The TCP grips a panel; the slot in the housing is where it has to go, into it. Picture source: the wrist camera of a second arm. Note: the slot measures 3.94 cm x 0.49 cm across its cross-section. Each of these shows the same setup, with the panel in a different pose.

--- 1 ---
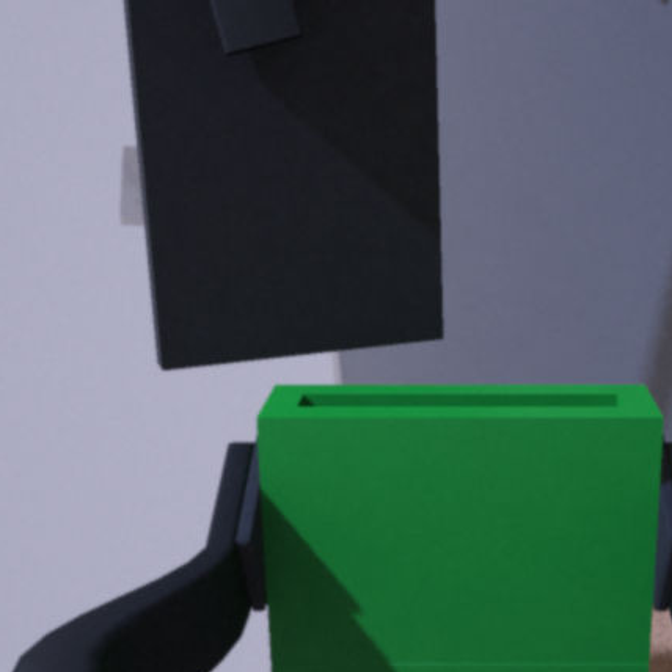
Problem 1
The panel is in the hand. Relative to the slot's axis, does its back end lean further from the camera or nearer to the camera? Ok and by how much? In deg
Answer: Further, 2 degrees
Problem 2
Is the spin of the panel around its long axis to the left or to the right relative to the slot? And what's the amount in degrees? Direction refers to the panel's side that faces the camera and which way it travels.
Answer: Right, 24 degrees
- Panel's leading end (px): (306, 351)
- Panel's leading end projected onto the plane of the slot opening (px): (306, 367)
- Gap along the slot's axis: 2.2 mm

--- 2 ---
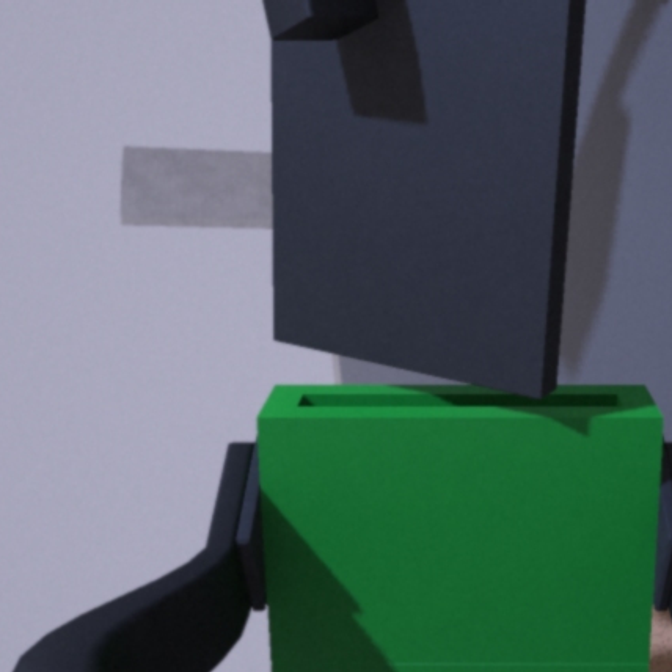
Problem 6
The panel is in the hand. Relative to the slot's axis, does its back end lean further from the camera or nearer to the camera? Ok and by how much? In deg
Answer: Nearer, 1 degree
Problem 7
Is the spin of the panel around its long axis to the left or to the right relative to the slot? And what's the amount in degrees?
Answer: Left, 30 degrees
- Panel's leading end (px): (407, 364)
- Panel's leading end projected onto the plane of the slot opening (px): (407, 396)
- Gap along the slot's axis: 4.1 mm

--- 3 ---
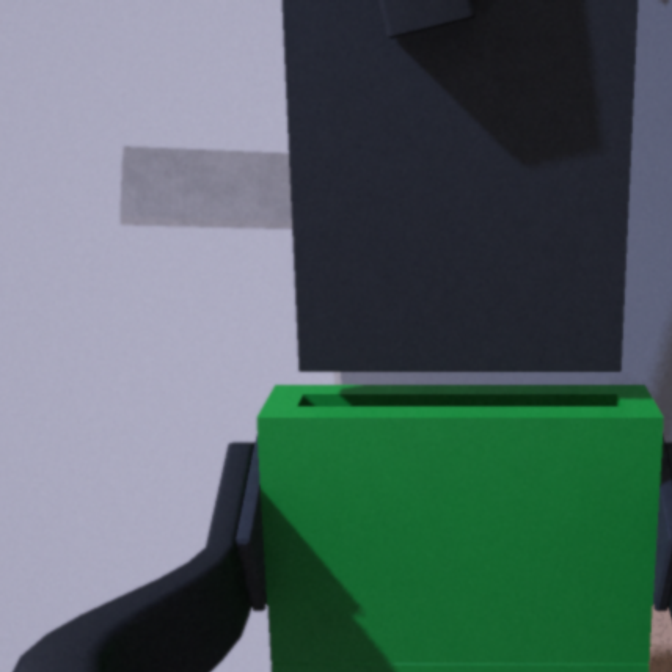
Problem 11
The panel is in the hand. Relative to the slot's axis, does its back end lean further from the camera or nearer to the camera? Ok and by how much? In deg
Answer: 0 degrees
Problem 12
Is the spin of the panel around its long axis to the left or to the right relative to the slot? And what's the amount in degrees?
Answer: 0 degrees
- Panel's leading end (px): (460, 367)
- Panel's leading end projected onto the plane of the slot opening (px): (460, 400)
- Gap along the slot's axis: 4.1 mm

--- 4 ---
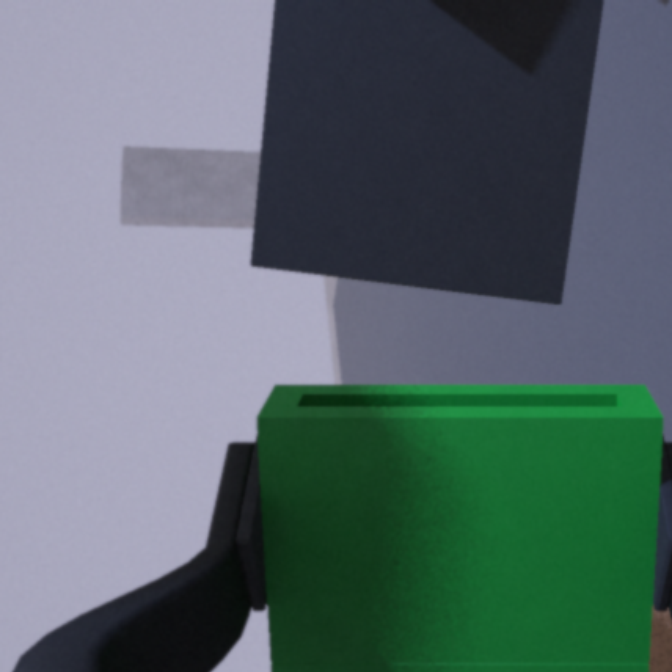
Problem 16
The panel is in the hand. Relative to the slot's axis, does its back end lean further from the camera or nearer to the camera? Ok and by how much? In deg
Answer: Further, 7 degrees
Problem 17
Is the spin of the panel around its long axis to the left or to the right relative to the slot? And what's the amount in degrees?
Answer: Left, 1 degree
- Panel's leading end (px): (407, 284)
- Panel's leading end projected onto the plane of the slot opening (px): (408, 384)
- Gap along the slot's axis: 13.1 mm

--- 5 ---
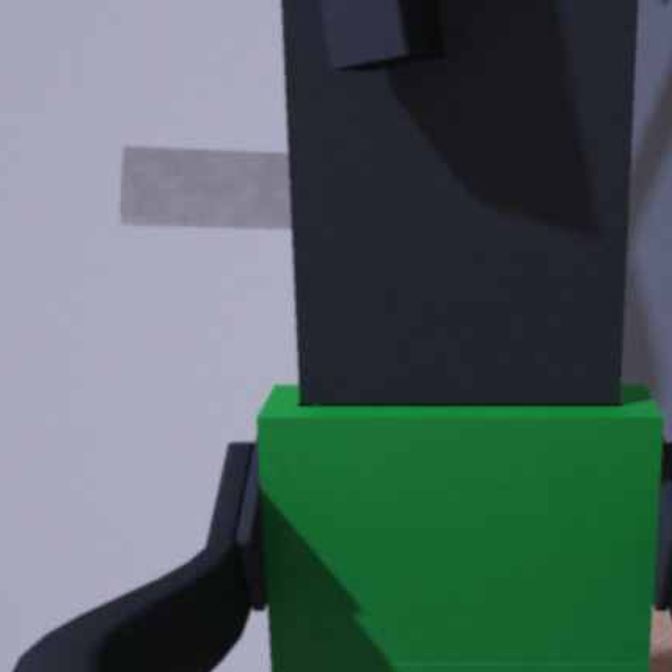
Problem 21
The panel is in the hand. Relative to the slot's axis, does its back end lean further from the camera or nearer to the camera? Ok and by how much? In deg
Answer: 0 degrees
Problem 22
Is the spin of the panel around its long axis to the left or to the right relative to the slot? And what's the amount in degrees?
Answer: 0 degrees
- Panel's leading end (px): (459, 399)
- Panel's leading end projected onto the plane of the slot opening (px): (459, 400)
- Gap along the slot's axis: 0.2 mm

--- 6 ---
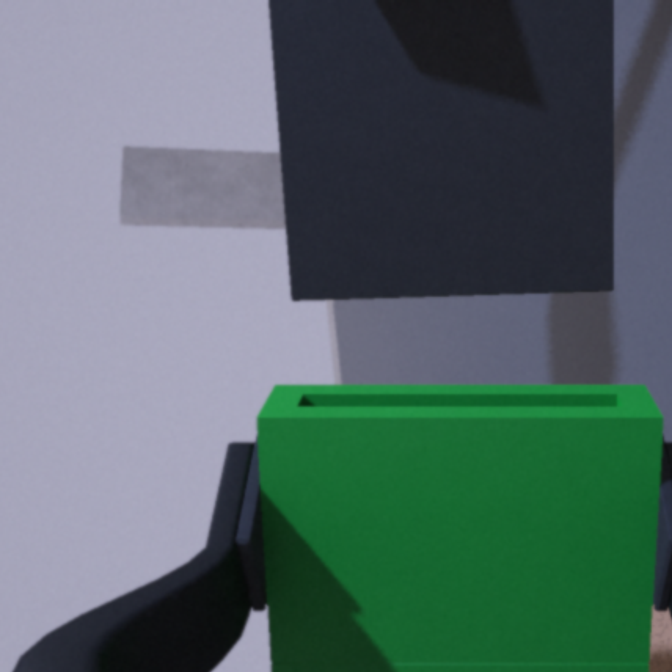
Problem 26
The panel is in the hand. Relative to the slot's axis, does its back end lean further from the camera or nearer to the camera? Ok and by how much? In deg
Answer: Further, 3 degrees
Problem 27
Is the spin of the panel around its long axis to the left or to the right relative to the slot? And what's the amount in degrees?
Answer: Left, 2 degrees
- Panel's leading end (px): (452, 293)
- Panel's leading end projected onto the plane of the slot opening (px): (452, 394)
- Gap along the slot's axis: 12.8 mm

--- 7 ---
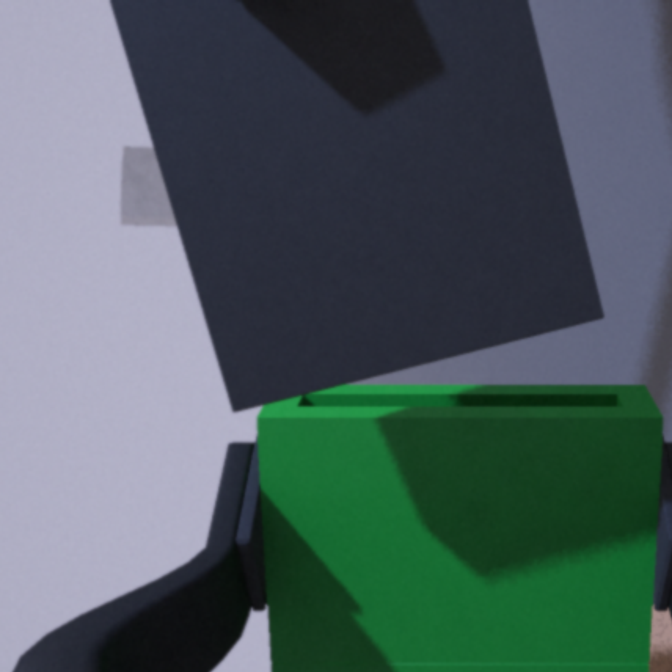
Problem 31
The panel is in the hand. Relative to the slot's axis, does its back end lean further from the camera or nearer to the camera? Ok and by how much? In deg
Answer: Further, 8 degrees
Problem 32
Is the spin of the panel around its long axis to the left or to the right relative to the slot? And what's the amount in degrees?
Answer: 0 degrees
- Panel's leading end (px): (418, 363)
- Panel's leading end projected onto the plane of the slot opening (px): (419, 457)
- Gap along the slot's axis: 10.3 mm

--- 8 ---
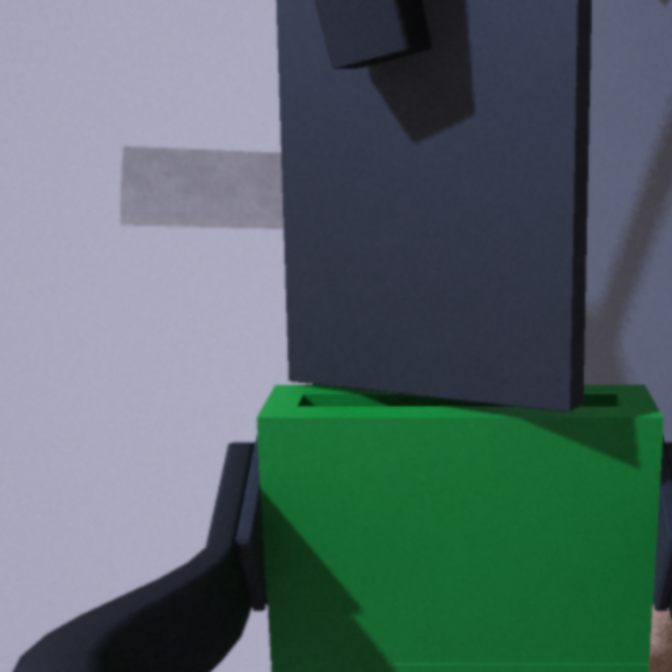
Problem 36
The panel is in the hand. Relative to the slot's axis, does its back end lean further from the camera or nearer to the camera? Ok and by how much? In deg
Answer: Further, 6 degrees
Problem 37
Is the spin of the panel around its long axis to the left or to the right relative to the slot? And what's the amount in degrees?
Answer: Left, 28 degrees
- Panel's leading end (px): (427, 393)
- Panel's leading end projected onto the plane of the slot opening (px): (428, 402)
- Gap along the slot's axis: 1.2 mm
